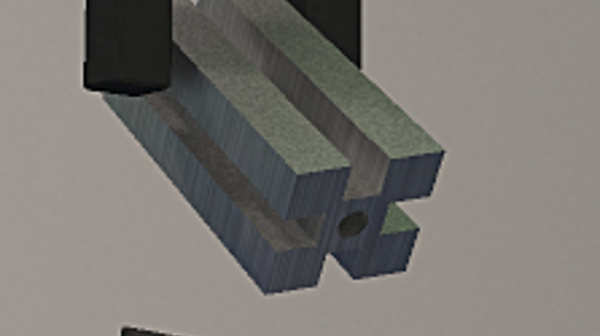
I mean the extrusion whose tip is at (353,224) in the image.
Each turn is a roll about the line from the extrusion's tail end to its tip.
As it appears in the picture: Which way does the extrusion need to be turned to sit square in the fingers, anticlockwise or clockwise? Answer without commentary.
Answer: Clockwise
